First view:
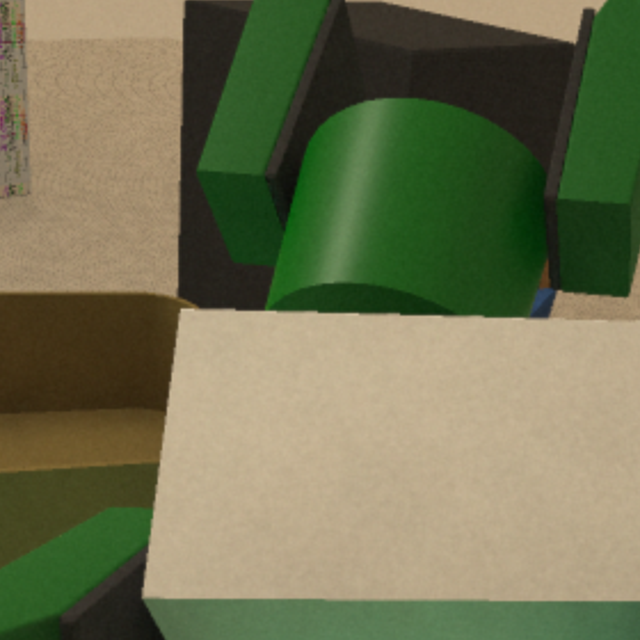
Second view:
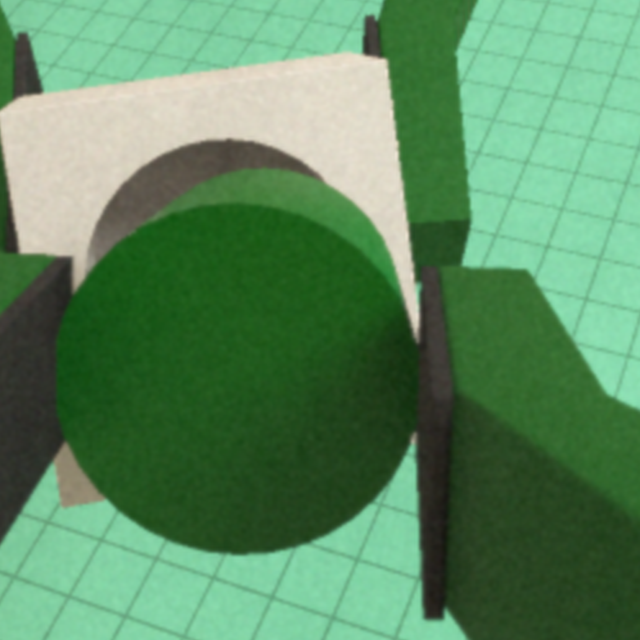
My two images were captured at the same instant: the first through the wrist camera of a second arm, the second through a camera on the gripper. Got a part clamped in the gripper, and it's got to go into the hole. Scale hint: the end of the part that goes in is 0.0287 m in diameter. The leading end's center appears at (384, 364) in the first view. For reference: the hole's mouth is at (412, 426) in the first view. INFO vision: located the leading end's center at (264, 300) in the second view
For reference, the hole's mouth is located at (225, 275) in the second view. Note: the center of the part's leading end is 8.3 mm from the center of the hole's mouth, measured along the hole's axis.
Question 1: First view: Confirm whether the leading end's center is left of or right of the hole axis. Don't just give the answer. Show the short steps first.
Leading end at (384, 364), hole at (412, 426)
Gap along the axis ≈ 8.3 mm
Pushed straight in, it lands at (381, 432)
Its miss has a component of 30.9 px left
Scale that way ≈ 9.72 px/mm
Offset = 30.9 / 9.72 = 3.2 mm
So: Left
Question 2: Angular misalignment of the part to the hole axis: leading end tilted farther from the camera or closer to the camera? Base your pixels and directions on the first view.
Closer
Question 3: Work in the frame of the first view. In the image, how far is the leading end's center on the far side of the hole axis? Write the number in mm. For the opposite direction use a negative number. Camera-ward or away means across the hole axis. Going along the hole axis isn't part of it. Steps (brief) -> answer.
Leading end at (384, 364), hole at (412, 426)
Gap along the axis ≈ 8.3 mm
Pushed straight in, it lands at (381, 432)
Its miss has a component of 7.1 px farther from the camera
Scale that way ≈ 4.65 px/mm
Offset = 7.1 / 4.65 = 1.5 mm
So: 1.5
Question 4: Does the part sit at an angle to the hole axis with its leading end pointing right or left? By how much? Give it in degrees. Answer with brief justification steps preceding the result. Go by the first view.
Leading end at (384, 364)
20 mm back along its center line: (423, 225)
If it were straight, that would be at (389, 216)
The difference has a component of 33.6 px right
At about 8.73 px/mm, that's 33.6 / 8.73 = 3.8 mm
Its tail end leans asin(3.8 / 20) = 11° that way, so its leading end points left
So: 11° left
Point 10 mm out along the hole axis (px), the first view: (414, 344)
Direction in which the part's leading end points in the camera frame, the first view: [-0.16, 0.85, -0.51]
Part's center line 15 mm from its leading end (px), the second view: (249, 347)
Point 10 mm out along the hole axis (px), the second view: (232, 295)
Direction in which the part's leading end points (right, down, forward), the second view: [0.01, -0.17, 0.99]
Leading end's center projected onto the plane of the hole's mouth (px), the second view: (257, 283)
